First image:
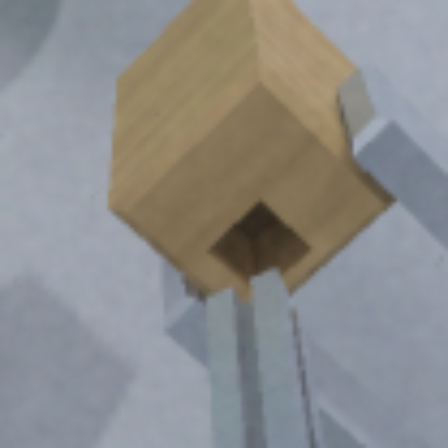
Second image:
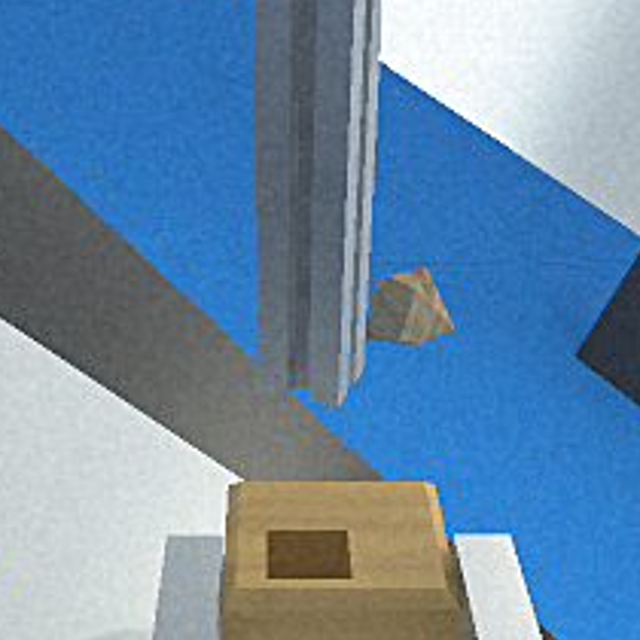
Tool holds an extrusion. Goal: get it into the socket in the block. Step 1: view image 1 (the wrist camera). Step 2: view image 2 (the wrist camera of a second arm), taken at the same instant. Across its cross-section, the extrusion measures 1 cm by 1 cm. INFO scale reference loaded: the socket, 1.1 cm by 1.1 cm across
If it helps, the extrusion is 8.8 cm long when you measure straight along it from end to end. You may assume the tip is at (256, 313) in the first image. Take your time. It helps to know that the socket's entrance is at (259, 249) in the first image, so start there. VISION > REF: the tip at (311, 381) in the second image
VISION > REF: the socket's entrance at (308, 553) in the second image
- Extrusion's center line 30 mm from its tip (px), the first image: (268, 429)
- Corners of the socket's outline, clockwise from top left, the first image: (206, 250), (260, 199), (312, 249), (258, 298)
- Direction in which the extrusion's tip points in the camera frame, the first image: [0.00, -0.56, 0.83]
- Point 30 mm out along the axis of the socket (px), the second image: (312, 343)
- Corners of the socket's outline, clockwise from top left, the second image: (266, 529), (347, 529), (352, 578), (266, 578)
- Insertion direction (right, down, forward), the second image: [0.00, 0.81, 0.58]
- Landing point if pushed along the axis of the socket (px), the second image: (308, 542)
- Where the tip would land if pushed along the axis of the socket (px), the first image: (248, 238)

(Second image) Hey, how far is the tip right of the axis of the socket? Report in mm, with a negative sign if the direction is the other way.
0

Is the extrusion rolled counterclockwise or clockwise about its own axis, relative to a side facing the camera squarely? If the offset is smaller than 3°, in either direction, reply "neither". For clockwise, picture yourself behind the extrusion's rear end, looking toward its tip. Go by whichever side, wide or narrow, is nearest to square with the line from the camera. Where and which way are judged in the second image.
Clockwise

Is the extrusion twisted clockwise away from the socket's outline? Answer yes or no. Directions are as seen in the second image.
Yes

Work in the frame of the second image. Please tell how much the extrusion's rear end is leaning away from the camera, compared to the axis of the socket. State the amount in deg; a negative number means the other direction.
1

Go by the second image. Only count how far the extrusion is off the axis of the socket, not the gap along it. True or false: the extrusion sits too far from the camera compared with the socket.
True

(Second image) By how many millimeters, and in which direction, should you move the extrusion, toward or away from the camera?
2 mm toward the camera
